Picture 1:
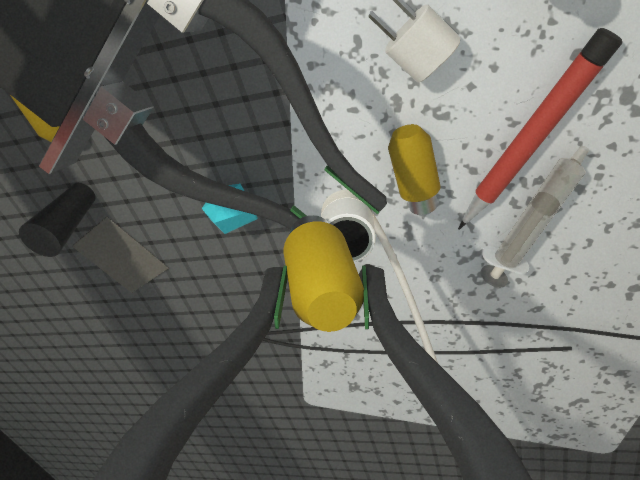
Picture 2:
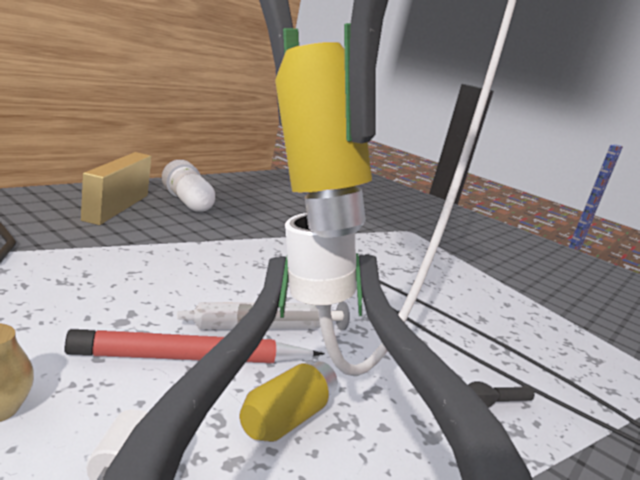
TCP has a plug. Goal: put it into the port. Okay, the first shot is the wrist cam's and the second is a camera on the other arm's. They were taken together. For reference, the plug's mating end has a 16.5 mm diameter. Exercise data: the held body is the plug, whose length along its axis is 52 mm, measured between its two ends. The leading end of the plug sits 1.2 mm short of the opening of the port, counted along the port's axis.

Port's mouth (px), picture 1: (347, 239)
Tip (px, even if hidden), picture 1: (310, 231)
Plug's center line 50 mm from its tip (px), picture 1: (331, 308)
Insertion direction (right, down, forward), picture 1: [0.05, -0.48, 0.88]
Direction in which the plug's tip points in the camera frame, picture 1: [-0.14, -0.48, 0.87]
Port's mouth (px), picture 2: (320, 221)
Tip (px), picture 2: (338, 232)
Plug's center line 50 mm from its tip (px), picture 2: (314, 54)
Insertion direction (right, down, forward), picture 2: [0.04, 0.94, 0.35]
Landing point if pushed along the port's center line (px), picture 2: (338, 236)
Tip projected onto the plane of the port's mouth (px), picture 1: (310, 230)
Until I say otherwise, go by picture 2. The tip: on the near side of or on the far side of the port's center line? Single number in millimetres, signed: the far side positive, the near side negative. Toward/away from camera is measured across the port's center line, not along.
-14.0
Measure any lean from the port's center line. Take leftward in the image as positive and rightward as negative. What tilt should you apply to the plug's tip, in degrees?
6°
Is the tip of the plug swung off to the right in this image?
Yes.
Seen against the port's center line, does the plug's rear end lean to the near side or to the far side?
Far side
